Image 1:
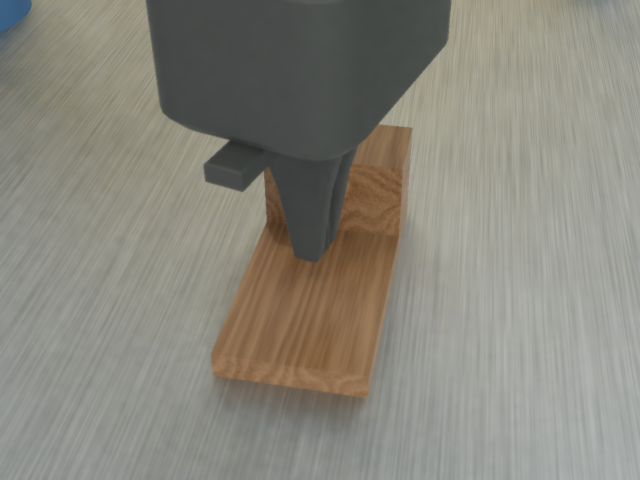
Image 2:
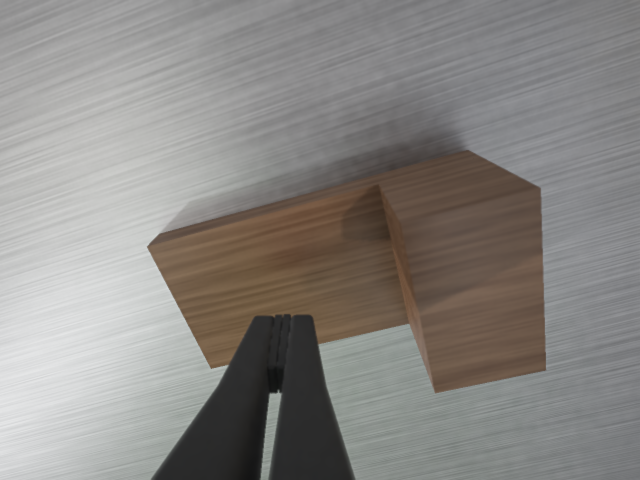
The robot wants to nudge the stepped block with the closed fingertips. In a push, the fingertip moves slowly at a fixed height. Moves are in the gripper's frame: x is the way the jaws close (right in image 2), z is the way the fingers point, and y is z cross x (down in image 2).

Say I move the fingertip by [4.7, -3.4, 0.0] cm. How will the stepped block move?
It slides, and turns clockwise by about 15° (seen from above).

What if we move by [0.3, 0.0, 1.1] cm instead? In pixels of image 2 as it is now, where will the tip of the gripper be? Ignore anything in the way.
[296, 301]

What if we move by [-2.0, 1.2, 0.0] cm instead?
[215, 359]
